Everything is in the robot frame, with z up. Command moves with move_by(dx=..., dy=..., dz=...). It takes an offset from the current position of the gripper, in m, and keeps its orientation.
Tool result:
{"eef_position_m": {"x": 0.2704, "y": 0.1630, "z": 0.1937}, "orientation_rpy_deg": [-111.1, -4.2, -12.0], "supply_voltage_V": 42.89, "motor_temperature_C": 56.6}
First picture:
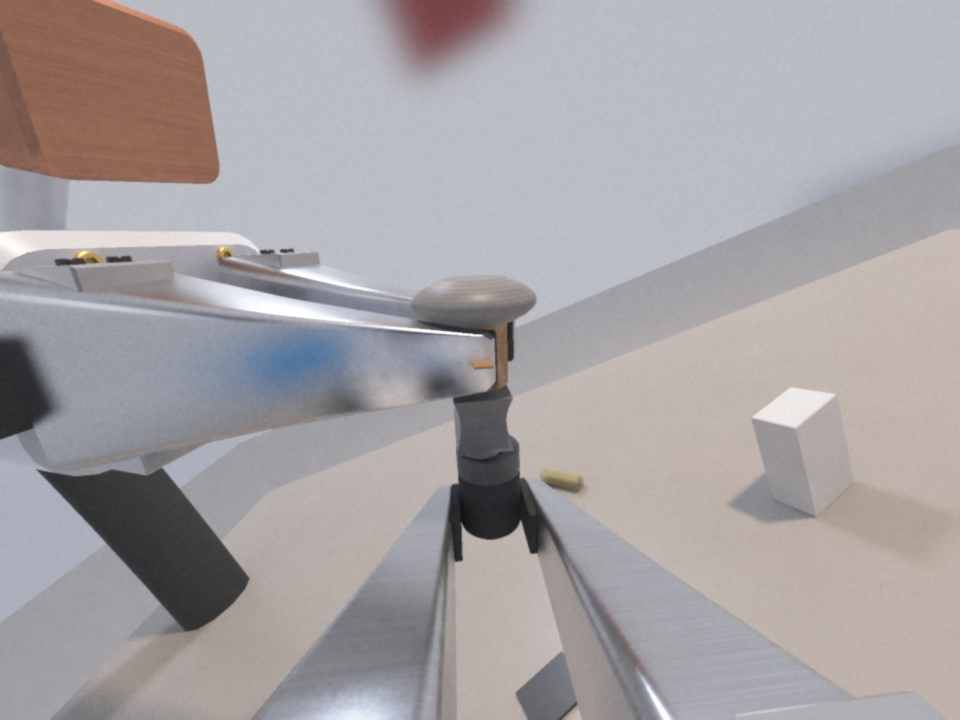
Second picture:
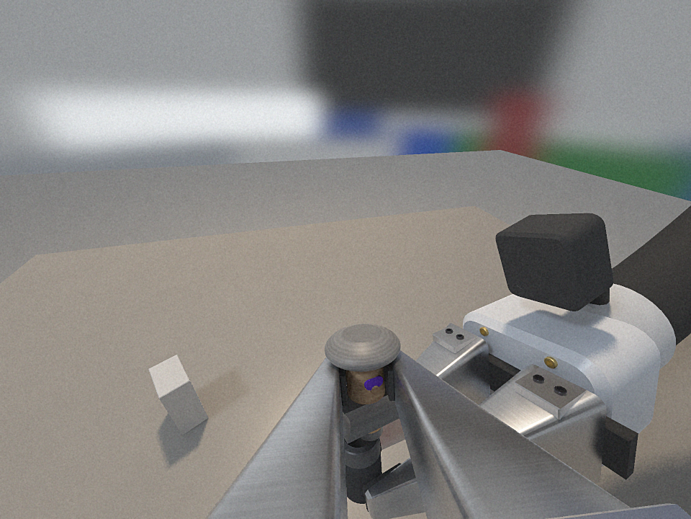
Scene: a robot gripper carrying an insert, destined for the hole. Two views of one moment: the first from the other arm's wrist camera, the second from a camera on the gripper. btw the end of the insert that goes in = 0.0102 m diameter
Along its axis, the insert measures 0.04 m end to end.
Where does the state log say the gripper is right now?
{"x": 0.2704, "y": 0.1630, "z": 0.1937}
